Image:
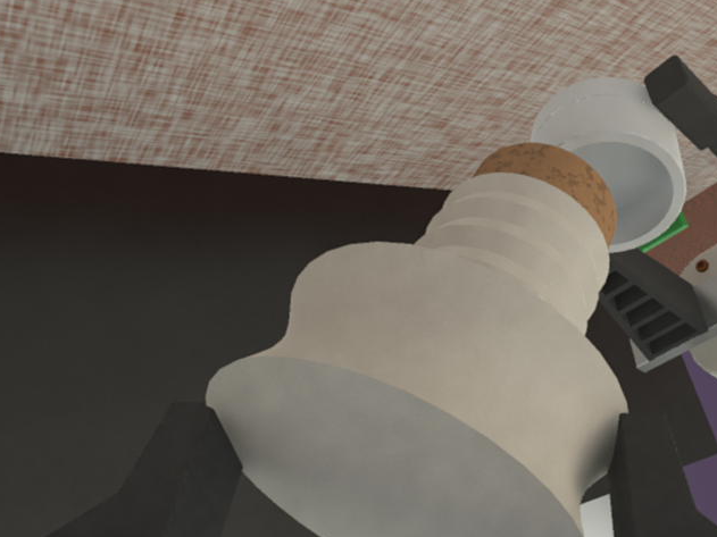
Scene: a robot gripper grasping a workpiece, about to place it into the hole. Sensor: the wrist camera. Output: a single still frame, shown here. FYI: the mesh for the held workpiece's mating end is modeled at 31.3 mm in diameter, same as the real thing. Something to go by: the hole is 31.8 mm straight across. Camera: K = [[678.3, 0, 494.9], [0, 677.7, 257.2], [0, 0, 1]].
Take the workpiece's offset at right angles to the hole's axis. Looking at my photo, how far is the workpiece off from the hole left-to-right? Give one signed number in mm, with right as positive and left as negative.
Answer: -13.6 mm
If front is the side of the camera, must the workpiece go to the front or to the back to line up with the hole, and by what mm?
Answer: To the back, 14.0 mm.
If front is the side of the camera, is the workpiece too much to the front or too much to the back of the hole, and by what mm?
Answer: Too much to the front, 14.0 mm.
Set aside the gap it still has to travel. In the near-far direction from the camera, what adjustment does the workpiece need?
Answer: Move it farther from the camera.
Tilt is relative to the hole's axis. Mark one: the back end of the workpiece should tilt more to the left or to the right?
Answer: right
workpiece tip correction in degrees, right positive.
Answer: -17
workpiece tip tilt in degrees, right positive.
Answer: 17
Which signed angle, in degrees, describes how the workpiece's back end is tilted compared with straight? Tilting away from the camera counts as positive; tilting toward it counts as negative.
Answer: -2°
